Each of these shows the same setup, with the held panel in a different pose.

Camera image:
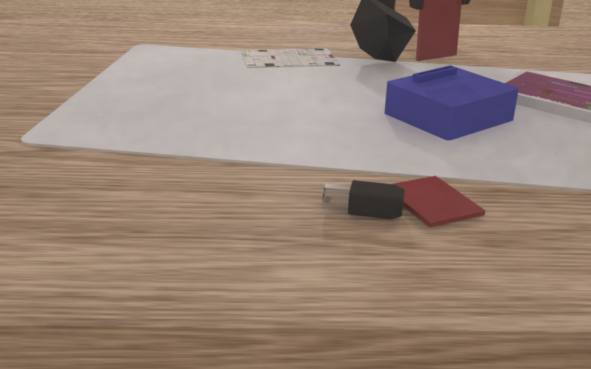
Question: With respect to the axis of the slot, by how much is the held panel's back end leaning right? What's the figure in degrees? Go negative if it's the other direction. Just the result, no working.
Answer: -2
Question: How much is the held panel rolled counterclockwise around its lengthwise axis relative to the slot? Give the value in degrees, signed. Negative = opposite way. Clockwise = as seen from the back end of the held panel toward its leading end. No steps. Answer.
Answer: -8
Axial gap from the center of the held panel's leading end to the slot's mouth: 8.8 mm

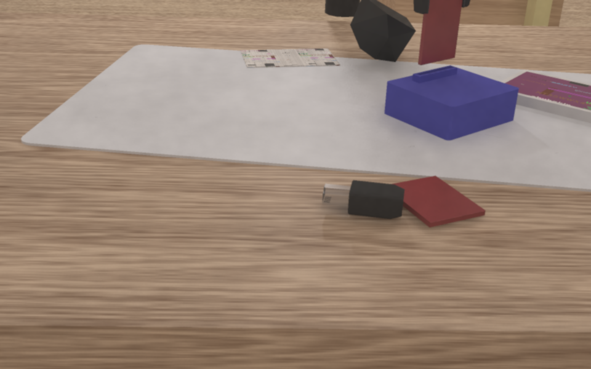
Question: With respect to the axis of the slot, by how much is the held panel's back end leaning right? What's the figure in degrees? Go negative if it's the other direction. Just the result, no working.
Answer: 0
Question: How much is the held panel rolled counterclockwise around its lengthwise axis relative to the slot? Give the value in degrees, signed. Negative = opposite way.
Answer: 0
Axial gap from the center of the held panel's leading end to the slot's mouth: 7.3 mm

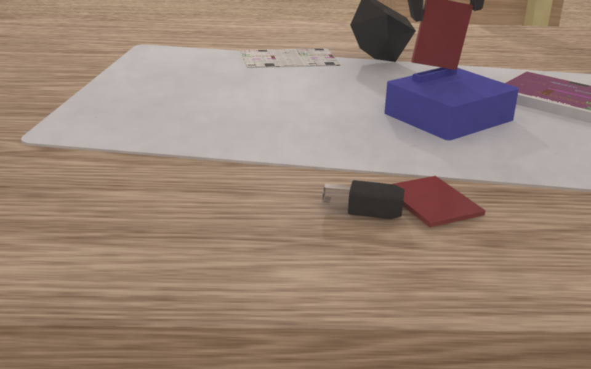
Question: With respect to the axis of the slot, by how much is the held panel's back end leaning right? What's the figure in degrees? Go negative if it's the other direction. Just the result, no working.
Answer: +7
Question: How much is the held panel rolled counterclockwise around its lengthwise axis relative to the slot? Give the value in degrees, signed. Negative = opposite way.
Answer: -24
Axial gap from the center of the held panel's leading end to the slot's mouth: 3.8 mm

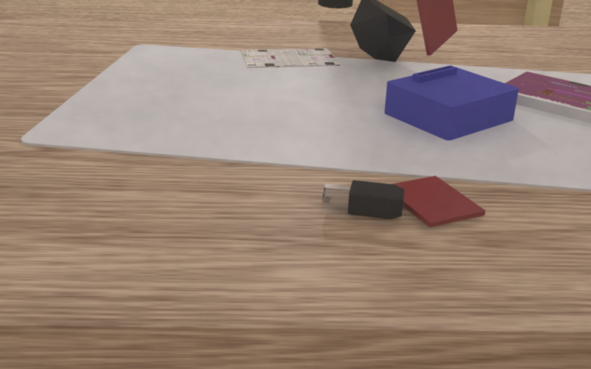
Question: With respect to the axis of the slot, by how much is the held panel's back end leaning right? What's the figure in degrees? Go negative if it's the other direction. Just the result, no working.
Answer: -15
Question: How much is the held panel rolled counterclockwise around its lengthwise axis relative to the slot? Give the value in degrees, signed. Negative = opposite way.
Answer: +9
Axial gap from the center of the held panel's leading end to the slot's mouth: 21.0 mm

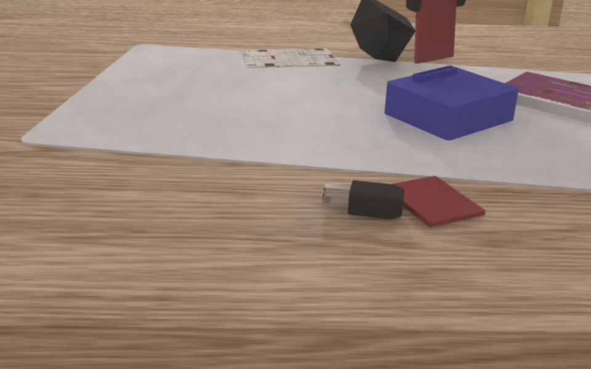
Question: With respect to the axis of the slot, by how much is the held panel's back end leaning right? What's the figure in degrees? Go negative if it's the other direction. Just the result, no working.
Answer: -4
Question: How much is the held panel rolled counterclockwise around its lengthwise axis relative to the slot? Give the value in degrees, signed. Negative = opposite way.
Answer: -4
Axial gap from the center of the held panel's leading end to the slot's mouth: 8.6 mm

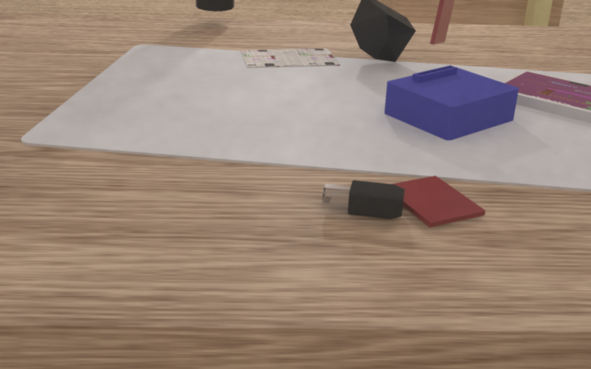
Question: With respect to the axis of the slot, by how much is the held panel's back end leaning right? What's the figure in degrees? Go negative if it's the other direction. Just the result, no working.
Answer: +6
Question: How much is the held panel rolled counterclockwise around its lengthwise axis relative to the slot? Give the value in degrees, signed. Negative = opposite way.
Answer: +28
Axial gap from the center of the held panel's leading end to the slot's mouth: 23.1 mm

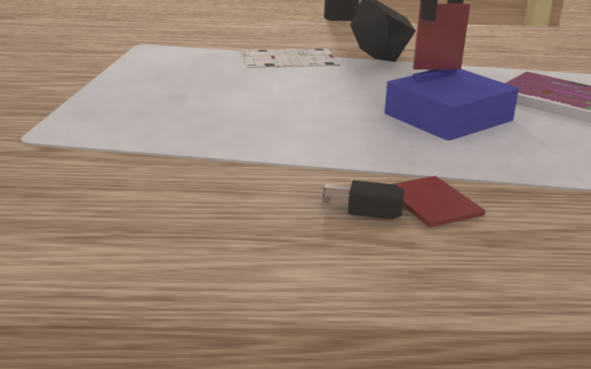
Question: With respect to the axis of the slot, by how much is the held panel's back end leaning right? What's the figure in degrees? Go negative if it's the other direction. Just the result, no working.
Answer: 0
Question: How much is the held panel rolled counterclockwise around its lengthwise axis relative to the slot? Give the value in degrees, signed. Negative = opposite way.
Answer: -29
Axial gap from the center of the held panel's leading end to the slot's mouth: 2.0 mm

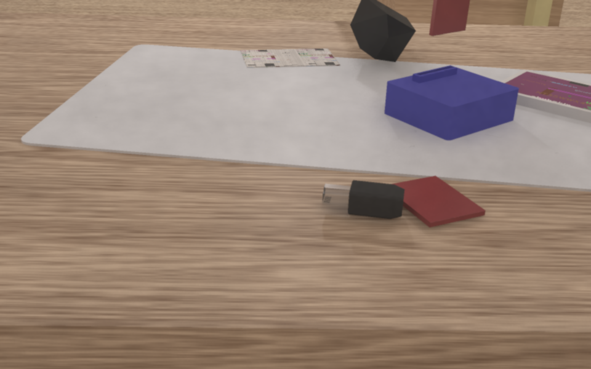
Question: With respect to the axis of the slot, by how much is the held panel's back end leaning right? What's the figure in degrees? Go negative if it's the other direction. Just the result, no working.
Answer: +1
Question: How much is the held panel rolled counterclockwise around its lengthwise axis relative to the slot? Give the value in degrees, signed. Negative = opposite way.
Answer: +1
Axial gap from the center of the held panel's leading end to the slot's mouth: 28.7 mm
